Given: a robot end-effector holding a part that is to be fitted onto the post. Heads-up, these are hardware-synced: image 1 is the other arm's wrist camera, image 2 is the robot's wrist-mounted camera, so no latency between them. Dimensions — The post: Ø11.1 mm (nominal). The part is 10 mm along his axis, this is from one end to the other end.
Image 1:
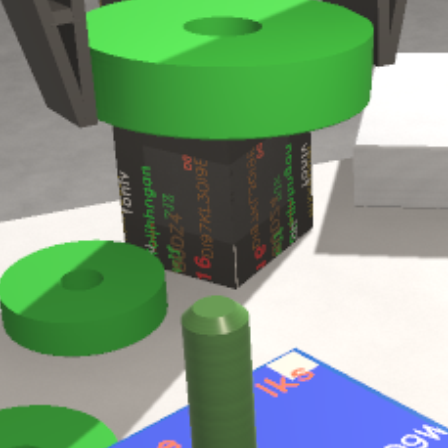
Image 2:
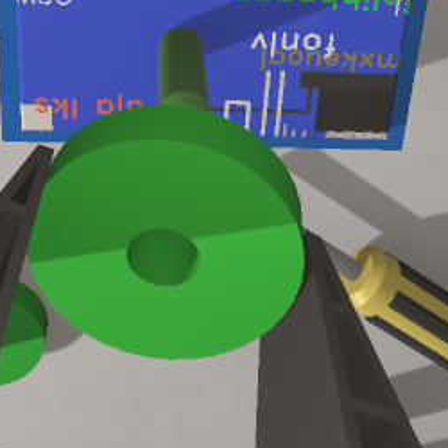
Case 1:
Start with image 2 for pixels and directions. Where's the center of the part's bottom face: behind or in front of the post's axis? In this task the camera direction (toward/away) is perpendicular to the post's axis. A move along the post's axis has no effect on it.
in front
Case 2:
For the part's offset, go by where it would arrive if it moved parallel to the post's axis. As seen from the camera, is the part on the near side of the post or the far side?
near
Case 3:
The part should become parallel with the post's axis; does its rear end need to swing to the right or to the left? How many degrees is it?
7° right
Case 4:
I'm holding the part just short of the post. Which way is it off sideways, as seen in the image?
Left.
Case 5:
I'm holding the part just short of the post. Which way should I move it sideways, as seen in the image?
Right.
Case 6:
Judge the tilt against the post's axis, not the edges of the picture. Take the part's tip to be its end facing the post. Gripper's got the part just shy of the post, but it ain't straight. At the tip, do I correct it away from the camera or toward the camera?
Away
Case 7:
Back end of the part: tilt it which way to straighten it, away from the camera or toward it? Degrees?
Toward the camera, 2°
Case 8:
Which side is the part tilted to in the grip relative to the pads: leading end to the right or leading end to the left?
right
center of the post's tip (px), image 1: (214, 306)
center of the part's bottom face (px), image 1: (222, 94)
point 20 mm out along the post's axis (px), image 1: (206, 194)
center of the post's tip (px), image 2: (184, 118)
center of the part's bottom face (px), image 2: (170, 216)
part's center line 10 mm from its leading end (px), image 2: (163, 257)
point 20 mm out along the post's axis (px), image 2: (186, 172)
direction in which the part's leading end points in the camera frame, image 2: [0.09, -0.42, 0.90]
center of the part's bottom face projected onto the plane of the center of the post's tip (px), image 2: (169, 111)
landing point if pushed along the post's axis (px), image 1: (235, 302)
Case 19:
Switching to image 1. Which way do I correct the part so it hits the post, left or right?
left
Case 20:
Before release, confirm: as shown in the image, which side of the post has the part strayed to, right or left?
Right
